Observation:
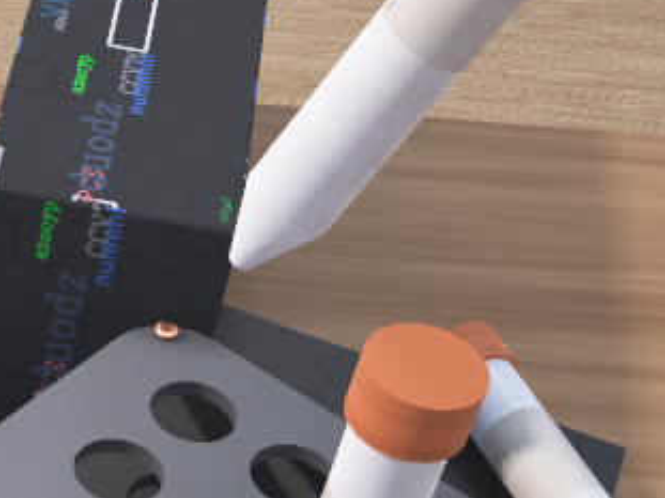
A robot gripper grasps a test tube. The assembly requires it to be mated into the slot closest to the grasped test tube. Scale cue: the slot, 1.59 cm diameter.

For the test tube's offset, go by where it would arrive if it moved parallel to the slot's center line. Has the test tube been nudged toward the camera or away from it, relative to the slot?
Toward it

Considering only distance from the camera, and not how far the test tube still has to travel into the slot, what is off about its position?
It is too close to the camera

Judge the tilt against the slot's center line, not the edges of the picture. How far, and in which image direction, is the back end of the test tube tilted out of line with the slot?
21° to the right

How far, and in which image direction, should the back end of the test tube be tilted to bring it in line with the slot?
21° to the left

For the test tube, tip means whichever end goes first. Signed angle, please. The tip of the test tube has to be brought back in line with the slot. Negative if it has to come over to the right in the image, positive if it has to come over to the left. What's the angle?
-21°

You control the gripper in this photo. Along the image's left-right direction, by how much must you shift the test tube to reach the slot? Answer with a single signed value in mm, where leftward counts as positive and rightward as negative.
+0.7 mm

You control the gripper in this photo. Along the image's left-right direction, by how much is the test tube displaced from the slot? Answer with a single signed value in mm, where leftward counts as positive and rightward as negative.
-0.7 mm

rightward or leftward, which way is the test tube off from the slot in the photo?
rightward
